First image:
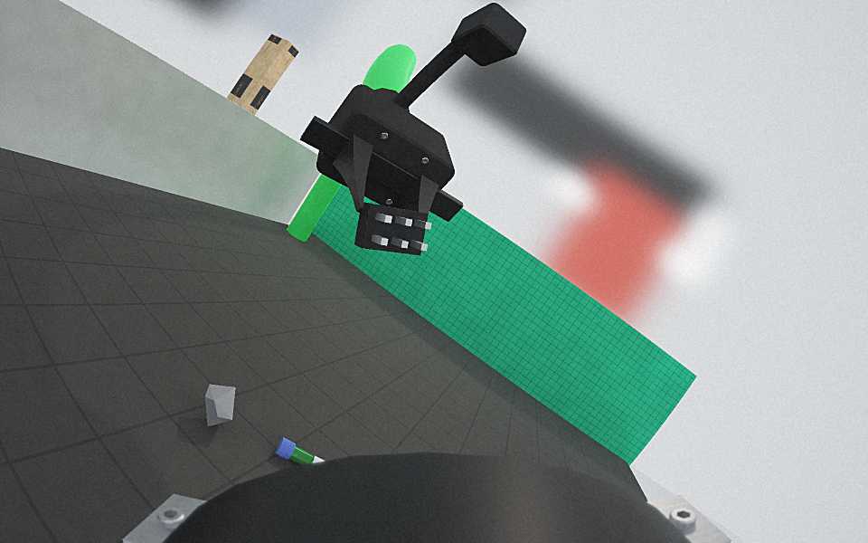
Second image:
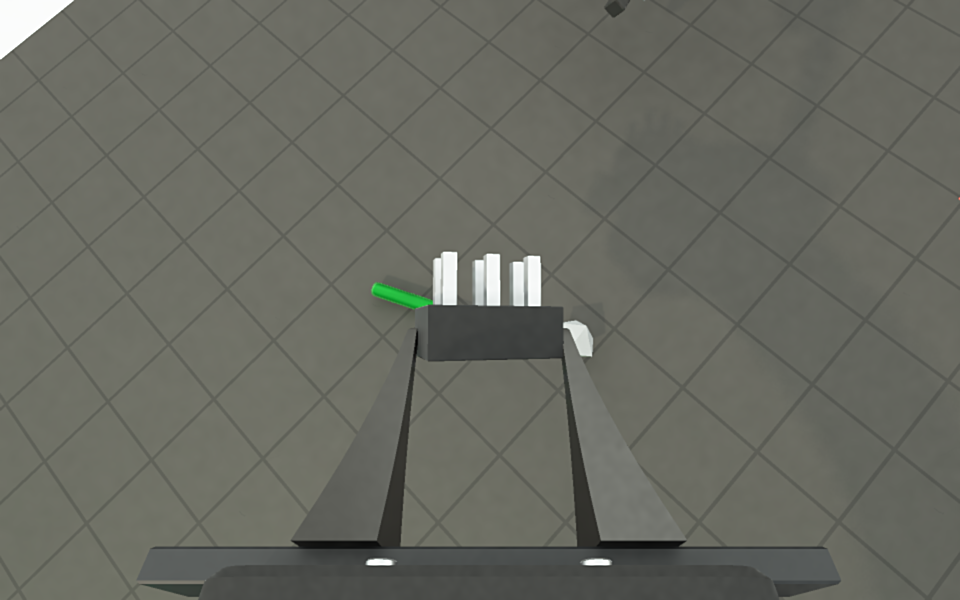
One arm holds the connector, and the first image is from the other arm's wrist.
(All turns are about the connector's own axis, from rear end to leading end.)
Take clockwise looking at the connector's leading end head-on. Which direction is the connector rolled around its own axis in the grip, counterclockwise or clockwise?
Counterclockwise
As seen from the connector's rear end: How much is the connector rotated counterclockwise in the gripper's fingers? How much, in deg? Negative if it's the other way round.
-16.9
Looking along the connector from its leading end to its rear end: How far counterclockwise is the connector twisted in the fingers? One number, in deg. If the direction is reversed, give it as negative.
16.9
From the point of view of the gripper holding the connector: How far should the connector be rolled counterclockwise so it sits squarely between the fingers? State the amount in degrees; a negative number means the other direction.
16.9
